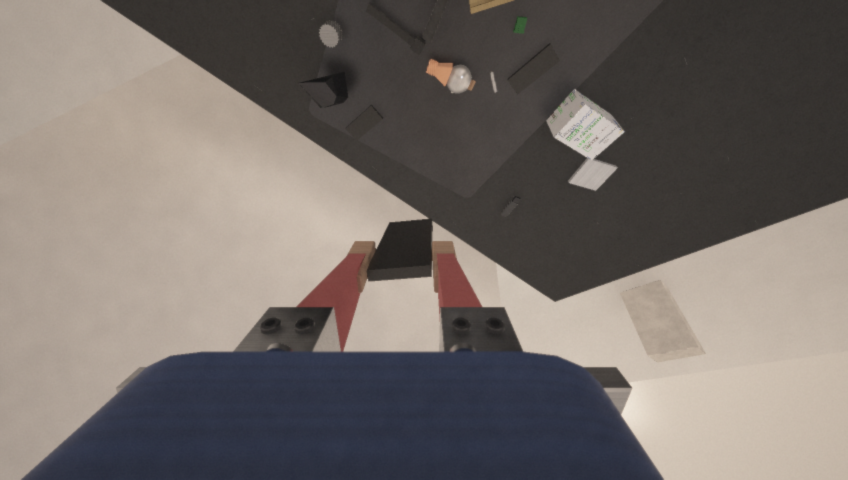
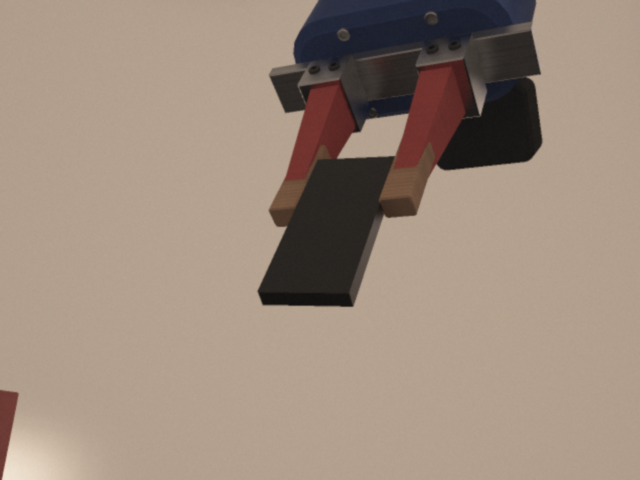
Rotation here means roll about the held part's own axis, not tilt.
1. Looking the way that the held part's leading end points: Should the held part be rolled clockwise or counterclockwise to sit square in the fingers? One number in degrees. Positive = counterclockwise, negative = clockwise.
-6.1
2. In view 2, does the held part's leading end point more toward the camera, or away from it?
toward
